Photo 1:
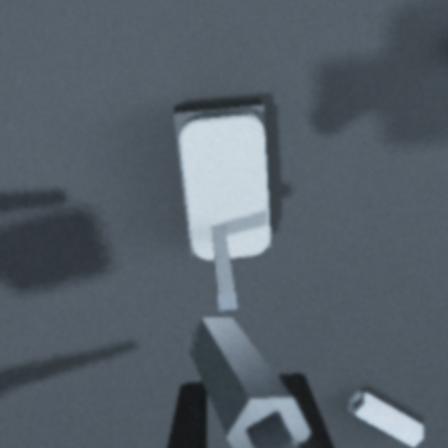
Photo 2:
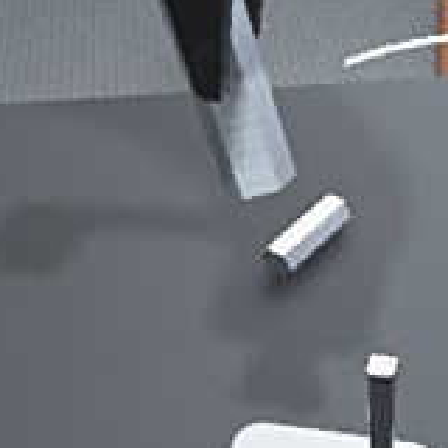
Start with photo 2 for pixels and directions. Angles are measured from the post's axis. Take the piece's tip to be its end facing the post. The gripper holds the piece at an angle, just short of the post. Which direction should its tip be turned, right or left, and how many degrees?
Left, 12 degrees
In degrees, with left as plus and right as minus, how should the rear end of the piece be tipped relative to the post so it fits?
-12°
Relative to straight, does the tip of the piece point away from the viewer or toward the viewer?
toward
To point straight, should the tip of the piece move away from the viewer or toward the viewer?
away
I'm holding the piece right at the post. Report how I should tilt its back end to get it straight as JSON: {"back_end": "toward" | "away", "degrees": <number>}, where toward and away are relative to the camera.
{"back_end": "toward", "degrees": 15}
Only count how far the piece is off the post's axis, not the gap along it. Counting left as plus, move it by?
-24.5 mm
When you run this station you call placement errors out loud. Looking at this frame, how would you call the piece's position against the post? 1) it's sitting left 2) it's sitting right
1
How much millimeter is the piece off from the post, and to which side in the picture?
24.5 mm to the left
